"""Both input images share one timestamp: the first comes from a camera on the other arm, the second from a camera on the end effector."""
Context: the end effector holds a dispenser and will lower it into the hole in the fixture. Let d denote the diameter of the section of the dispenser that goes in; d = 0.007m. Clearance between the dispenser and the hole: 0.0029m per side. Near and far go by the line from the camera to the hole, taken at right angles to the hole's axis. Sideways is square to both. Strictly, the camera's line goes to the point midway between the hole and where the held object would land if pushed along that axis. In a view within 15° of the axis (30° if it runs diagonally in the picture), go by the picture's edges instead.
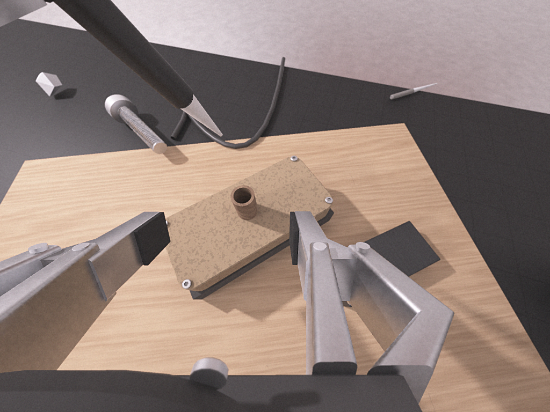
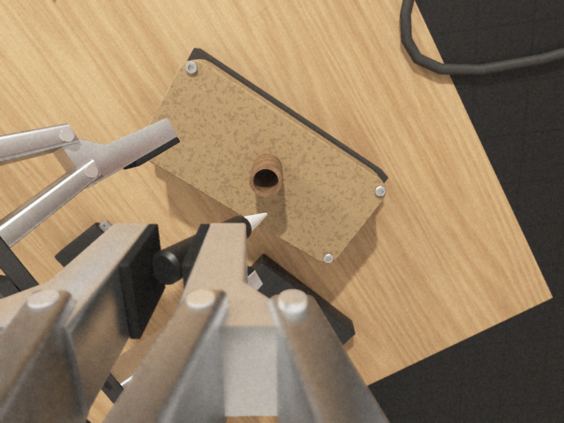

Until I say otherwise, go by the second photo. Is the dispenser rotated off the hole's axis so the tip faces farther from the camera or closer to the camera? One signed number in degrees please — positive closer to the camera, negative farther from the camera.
-7
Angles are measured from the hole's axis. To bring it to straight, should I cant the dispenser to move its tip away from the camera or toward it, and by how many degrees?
Tip toward the camera, 7°
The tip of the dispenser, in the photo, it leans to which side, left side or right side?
right
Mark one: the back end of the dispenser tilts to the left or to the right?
left
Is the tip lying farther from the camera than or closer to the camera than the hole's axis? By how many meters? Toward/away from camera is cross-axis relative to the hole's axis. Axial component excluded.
Closer, 0.003 m
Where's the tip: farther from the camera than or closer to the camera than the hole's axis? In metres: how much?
Closer, 0.003 m
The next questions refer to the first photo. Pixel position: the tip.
[221, 135]
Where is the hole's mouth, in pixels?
[242, 195]
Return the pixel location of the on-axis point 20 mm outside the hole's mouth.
[237, 179]
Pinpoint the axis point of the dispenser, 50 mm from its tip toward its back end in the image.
[93, 10]
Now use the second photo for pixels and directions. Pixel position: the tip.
[265, 214]
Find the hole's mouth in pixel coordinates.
[265, 181]
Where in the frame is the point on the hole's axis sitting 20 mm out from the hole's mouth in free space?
[264, 194]
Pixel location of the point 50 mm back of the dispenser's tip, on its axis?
[199, 249]
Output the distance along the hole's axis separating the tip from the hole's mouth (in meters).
0.052 m
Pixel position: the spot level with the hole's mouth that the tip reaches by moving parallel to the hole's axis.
[269, 176]
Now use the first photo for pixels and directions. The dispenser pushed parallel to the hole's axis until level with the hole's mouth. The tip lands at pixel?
[240, 192]
